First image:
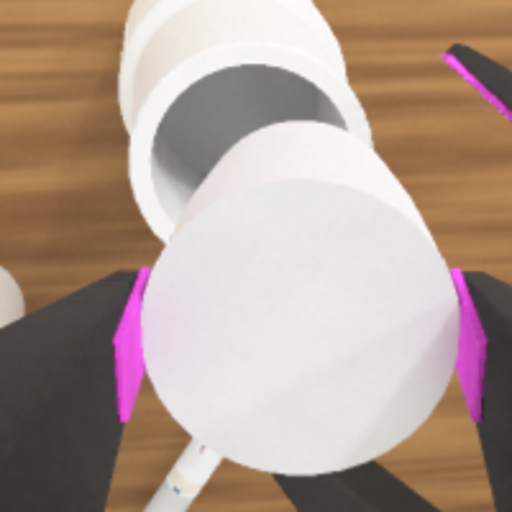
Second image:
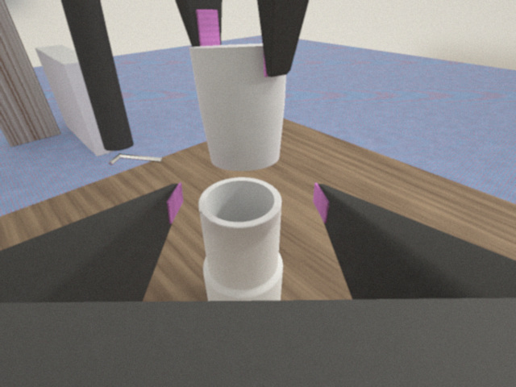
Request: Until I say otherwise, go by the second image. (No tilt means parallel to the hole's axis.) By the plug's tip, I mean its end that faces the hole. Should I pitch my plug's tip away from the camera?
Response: Yes.

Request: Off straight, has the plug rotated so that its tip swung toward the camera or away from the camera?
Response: Toward the camera

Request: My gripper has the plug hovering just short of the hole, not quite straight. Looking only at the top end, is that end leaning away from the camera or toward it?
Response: Away from the camera.

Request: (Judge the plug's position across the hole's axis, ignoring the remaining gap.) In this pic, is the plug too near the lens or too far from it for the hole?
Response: Too near

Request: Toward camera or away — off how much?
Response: 4.0 mm toward the camera.

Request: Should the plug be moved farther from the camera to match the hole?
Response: Yes

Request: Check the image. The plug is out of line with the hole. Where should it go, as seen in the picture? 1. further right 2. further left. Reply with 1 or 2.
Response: 2
